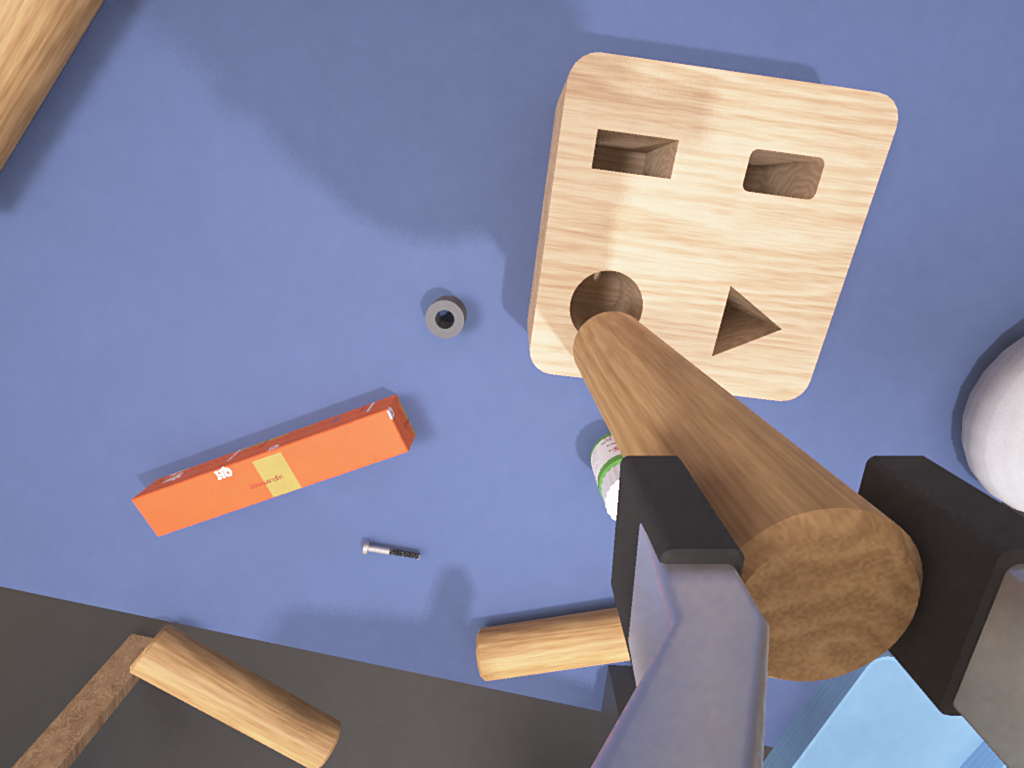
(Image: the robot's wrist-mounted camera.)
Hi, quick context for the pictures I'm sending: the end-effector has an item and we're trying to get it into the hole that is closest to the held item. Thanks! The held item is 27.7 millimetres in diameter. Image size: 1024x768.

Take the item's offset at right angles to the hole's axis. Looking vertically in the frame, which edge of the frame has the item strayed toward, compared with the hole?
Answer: The bottom edge
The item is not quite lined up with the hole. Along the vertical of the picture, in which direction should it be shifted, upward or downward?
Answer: Upward
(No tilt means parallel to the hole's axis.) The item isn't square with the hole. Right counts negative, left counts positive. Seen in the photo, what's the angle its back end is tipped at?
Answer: -2°
